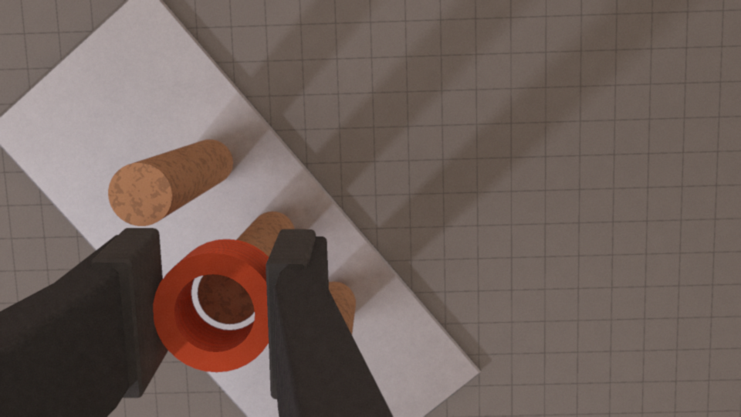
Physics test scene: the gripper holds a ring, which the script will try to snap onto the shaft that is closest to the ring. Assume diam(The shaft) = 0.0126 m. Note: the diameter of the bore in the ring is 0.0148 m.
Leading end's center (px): x=228, y=294
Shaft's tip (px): x=228, y=294
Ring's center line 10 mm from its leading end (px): x=218, y=308
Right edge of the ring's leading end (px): x=284, y=294
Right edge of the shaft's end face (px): x=260, y=294
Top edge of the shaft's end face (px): x=227, y=263
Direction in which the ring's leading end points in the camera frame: [0.02, -0.16, 0.99]
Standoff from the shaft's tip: 0.2 mm
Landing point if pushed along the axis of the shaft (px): x=228, y=293
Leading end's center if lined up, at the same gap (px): x=228, y=294

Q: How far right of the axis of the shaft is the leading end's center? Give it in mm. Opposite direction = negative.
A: 0.0
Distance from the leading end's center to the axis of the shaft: 0.0 mm
